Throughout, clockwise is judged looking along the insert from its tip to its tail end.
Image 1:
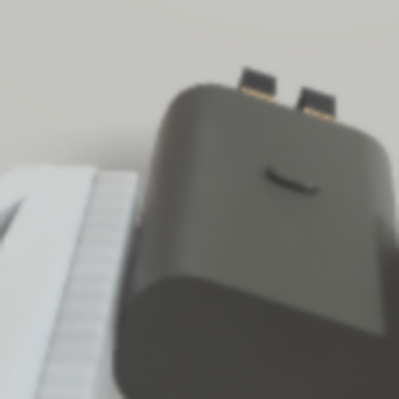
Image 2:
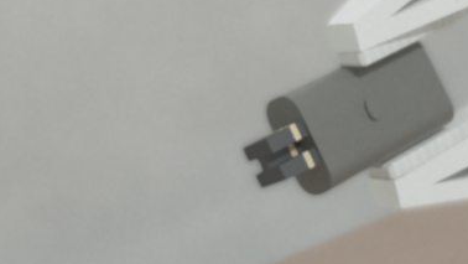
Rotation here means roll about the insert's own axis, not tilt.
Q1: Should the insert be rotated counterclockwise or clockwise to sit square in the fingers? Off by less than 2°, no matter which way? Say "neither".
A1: clockwise
